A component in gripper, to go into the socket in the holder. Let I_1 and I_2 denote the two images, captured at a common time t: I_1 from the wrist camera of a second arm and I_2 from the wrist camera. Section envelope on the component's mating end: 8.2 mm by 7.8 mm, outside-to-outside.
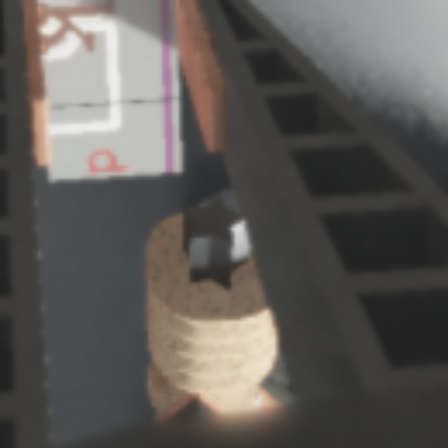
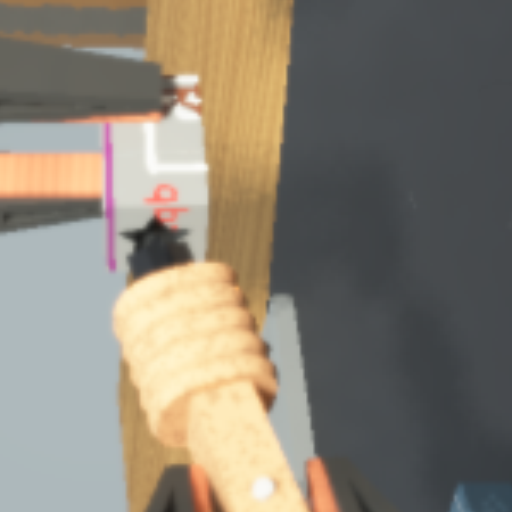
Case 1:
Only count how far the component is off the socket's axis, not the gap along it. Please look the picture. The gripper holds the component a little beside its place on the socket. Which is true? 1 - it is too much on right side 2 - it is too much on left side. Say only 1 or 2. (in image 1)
1
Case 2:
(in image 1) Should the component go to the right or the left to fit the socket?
It should go to the left.
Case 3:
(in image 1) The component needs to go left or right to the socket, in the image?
Left
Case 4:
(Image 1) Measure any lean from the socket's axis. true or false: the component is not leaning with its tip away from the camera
true
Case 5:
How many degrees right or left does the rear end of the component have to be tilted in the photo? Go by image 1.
2° right.
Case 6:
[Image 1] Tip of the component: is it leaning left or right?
Right.
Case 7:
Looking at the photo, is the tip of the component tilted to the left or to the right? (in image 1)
To the right.
